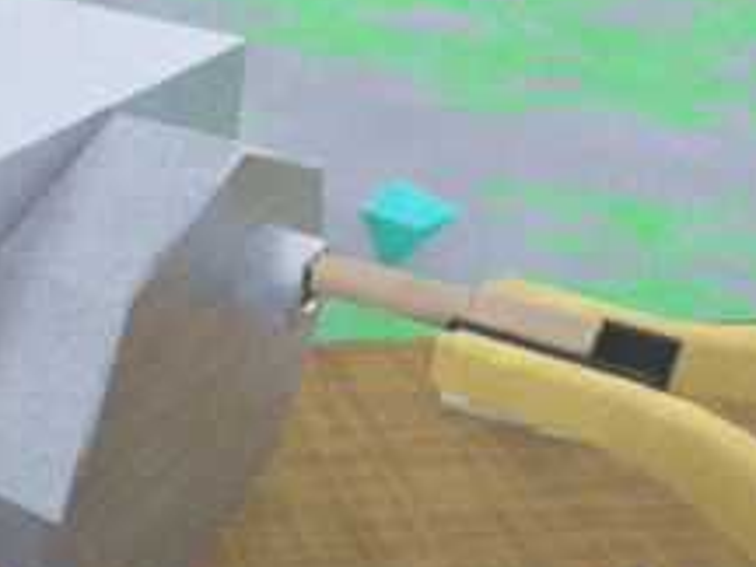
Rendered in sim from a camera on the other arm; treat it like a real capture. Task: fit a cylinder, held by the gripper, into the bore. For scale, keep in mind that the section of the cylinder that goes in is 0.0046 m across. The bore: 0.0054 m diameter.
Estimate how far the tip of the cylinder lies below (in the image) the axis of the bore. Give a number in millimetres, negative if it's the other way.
-1.7

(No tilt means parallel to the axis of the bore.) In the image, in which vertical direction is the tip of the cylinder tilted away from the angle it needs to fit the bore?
Down

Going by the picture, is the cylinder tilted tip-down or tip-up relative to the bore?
tip-down

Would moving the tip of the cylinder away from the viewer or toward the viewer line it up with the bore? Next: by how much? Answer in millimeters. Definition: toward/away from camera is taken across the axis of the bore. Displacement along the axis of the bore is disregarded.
away, 2.1 mm

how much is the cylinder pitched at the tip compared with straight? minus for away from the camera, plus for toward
+4°

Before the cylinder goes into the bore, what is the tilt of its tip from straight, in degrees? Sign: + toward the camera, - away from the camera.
+4°

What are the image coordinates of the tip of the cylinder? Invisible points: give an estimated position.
[316, 271]

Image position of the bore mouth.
[314, 286]

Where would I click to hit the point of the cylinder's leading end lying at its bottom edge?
[309, 290]

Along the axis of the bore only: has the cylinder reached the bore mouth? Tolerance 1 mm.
yes

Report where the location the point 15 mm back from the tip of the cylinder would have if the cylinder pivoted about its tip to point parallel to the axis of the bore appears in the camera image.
[445, 312]

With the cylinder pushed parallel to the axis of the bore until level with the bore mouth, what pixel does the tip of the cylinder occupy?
[313, 270]

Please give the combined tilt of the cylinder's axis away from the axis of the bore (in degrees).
4°
